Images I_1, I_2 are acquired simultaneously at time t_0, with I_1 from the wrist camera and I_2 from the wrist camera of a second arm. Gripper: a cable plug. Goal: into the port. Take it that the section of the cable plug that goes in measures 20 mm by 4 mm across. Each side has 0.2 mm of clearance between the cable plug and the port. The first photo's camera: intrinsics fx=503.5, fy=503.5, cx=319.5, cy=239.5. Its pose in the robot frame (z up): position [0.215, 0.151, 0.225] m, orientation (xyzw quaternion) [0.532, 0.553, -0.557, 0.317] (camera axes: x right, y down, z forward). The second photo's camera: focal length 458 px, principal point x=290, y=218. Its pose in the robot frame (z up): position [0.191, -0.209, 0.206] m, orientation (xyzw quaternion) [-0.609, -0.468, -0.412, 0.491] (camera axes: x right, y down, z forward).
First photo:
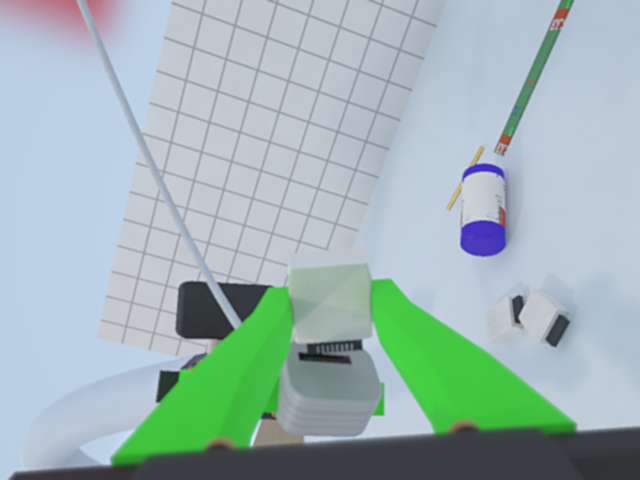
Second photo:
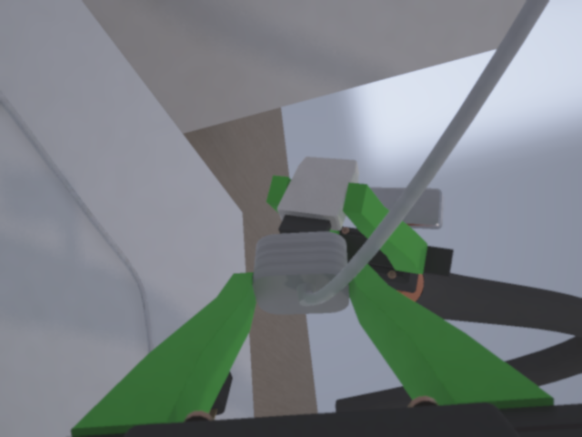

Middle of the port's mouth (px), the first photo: x=325, y=358
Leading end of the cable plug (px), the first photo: x=334, y=348
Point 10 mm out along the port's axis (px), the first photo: x=332, y=338
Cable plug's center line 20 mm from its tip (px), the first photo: x=331, y=306
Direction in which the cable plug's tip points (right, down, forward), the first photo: [0.07, 0.83, 0.55]
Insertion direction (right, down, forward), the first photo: [-0.26, 0.82, 0.51]
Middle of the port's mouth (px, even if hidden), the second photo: x=306, y=245
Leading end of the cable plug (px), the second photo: x=301, y=235
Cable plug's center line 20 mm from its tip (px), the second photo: x=317, y=199
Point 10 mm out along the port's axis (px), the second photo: x=307, y=226
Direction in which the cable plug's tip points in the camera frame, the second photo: [-0.35, 0.76, -0.55]
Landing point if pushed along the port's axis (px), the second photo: x=301, y=246
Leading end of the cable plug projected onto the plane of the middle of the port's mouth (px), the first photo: x=331, y=358
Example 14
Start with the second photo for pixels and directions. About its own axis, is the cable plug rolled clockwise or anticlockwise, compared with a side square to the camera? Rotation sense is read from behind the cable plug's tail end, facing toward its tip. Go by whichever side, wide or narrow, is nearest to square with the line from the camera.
Clockwise
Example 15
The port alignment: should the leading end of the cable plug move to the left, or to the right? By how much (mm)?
Right, 2 mm
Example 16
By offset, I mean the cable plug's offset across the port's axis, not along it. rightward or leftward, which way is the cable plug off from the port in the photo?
leftward
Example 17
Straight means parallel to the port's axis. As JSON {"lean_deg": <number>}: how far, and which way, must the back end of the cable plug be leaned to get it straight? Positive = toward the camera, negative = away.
{"lean_deg": -3}
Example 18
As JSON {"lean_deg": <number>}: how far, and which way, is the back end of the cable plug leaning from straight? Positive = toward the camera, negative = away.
{"lean_deg": 3}
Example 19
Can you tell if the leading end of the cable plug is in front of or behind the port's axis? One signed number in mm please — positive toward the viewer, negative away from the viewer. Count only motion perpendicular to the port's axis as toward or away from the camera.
0
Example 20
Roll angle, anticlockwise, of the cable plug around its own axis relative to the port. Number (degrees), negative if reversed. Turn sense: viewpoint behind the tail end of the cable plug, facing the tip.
-7
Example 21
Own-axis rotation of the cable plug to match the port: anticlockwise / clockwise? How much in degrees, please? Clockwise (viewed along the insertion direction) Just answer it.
Anticlockwise, 7°
